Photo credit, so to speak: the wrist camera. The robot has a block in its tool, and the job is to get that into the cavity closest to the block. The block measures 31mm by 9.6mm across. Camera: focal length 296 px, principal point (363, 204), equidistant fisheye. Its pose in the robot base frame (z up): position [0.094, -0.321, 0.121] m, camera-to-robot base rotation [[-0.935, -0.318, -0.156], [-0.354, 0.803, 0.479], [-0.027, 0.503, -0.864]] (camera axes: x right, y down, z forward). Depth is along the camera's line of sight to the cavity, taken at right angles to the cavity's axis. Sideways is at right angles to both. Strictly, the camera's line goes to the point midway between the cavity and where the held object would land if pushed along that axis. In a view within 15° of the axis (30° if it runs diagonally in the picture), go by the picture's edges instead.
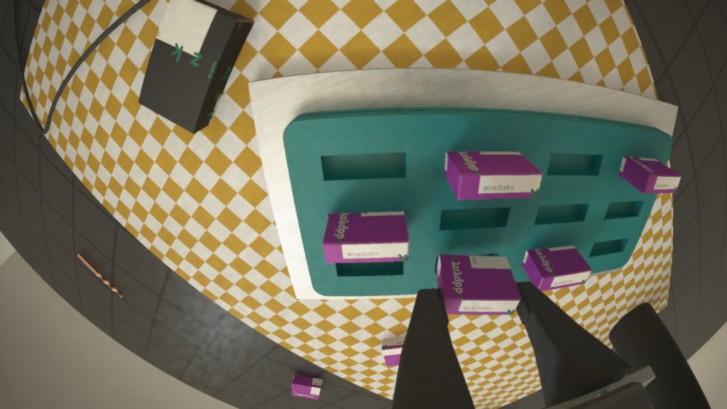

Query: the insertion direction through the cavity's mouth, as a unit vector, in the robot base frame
[0.00, 0.00, -1.00]

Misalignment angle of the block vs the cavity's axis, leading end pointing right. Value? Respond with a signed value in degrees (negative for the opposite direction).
5

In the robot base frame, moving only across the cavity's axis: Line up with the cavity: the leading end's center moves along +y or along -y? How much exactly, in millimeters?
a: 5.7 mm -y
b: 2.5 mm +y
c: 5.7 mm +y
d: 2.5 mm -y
c

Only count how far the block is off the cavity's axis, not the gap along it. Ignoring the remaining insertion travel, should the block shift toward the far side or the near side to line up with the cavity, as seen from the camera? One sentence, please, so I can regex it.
It should shift toward the far side.

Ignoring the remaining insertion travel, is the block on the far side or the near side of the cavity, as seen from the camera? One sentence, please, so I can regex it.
It is on the near side.

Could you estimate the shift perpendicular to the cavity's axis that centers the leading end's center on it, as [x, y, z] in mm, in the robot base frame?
[-3.6, 5.7, 0.0]

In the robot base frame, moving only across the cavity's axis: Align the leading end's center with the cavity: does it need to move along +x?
No

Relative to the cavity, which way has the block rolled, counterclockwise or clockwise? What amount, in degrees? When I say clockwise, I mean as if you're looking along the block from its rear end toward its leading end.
Clockwise, 3 degrees
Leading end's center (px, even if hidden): (471, 263)
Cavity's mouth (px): (467, 263)
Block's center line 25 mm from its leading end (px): (480, 305)
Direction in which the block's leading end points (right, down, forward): [0.13, -0.50, 0.86]
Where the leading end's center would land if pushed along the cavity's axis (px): (467, 252)
